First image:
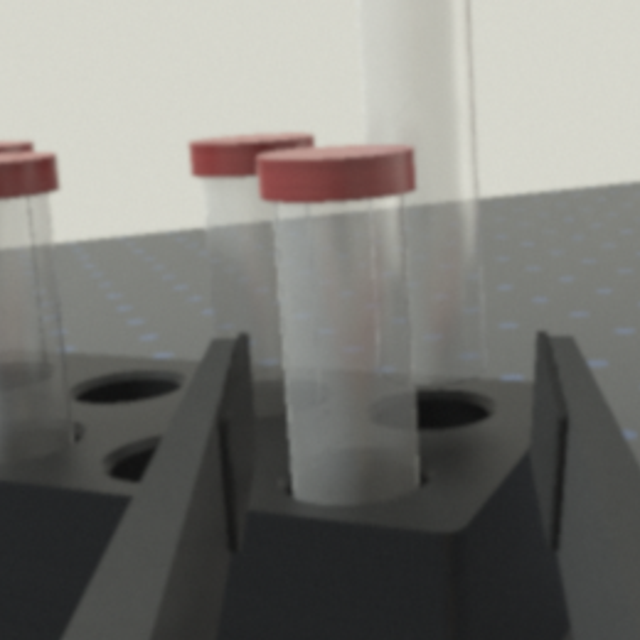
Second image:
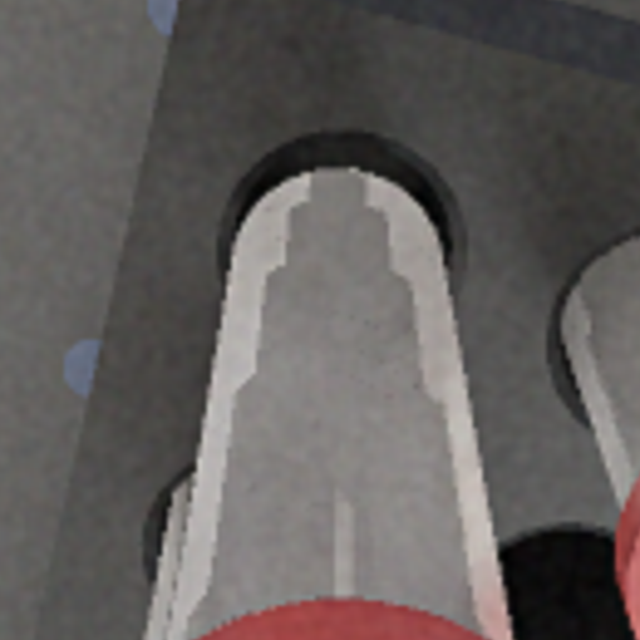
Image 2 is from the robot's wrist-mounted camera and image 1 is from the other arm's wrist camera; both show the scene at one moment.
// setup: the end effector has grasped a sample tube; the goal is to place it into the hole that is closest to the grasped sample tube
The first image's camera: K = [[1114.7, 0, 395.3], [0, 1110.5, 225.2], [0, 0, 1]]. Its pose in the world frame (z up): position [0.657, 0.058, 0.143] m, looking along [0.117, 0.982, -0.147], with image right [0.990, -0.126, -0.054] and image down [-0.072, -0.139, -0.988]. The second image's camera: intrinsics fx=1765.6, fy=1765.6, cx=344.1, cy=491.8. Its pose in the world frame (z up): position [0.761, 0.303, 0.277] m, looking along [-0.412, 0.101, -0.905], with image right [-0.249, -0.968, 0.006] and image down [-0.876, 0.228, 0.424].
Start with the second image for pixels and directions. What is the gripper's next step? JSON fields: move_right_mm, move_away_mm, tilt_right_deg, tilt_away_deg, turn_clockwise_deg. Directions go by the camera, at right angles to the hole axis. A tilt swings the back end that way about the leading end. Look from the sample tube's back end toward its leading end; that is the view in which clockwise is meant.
{"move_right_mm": 0.7, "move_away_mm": 0.7, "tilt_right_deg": 0, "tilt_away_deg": 0, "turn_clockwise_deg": 0}
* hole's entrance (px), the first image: [431, 408]
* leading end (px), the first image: [432, 372]
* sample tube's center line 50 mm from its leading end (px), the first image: [422, 170]
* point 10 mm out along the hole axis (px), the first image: [429, 369]
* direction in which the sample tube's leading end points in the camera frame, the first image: [0.05, 0.99, 0.15]
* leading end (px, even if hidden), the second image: [337, 270]
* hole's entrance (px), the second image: [342, 254]
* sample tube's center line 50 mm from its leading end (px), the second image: [338, 428]
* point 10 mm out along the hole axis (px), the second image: [342, 279]
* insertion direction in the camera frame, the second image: [-0.01, -0.42, 0.91]
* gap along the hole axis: 9.0 mm
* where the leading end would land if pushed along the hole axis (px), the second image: [337, 249]
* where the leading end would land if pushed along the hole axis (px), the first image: [434, 407]
